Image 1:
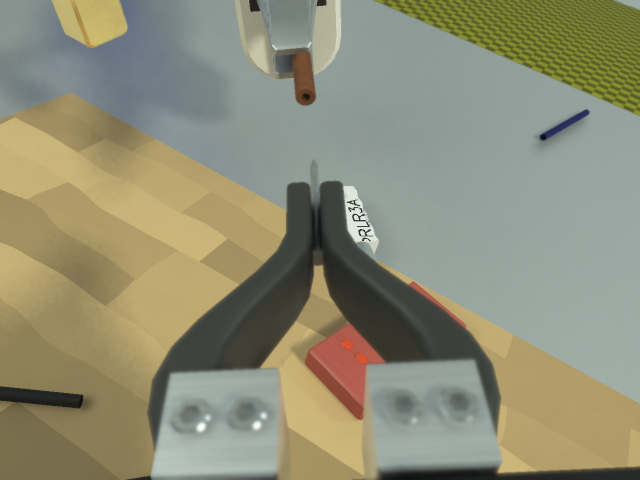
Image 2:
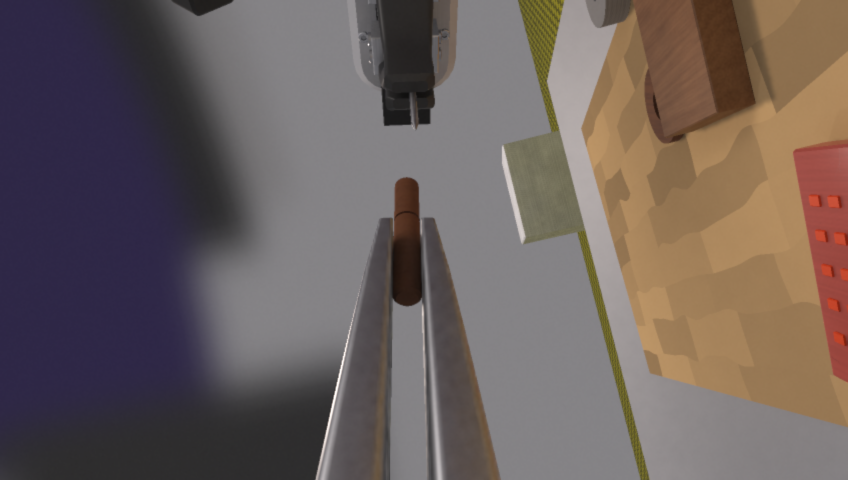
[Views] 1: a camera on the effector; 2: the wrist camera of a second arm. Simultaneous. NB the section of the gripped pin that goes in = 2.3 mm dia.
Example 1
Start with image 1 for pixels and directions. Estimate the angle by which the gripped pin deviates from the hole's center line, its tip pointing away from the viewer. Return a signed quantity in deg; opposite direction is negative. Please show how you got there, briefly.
If it were straight, the gripped pin would be seen about 37° from end-on
It's seen about 35° from end-on
Its tail end leans 37 - 35 = 2° toward the viewer, so its tip points away from the viewer
Final answer: 2
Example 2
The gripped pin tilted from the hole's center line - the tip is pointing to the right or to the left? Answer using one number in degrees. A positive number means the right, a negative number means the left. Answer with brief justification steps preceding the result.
Tip at [313, 159]
30 mm back along its center line: [316, 233]
If it were straight, that would be at [322, 235]
The difference has a component of 5.3 px to the left
At about 4.19 px/mm, that's 5.3 / 4.19 = 1.3 mm
Its tail end leans asin(1.3 / 30) = 2° that way, so its tip points to the right
Final answer: 2
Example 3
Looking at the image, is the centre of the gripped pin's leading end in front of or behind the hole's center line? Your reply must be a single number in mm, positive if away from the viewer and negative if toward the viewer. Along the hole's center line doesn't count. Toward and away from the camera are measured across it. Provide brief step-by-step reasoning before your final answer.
Image 1: tip at [313, 159], hole at [305, 97]
Image 2: tip at [415, 130], hole at [406, 185]
Let g be the gap along the axis, d the offset away from image 1's camera, and s the offset to the right in image 1
s ≈ 0.2 mm
In image 1 it looks 16.8 mm out along the axis: 0.51 g + 0.86 d = 16.8
In image 2 it looks 17.0 mm out along the axis: 0.62 g - 0.02 d - 0.79 s = 17.0
Solving: g = 27.8 mm, d = 3.1 mm
Final answer: 3.1
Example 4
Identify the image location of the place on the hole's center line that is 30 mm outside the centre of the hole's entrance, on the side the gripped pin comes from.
[312, 155]
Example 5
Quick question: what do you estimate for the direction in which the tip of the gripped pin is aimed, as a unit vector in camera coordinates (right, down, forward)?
[-0.03, -0.69, 0.72]
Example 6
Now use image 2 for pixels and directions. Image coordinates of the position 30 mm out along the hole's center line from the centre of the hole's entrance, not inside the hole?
[406, 125]
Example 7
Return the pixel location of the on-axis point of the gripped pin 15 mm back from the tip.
[413, 103]
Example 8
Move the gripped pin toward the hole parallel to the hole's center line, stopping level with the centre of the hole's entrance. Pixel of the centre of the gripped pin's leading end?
[417, 186]
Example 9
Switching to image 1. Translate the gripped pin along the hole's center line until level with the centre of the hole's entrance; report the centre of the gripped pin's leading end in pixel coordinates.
[307, 105]
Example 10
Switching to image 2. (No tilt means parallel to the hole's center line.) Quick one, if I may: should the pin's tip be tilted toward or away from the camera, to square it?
Toward
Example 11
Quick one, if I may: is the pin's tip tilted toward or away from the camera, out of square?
Away
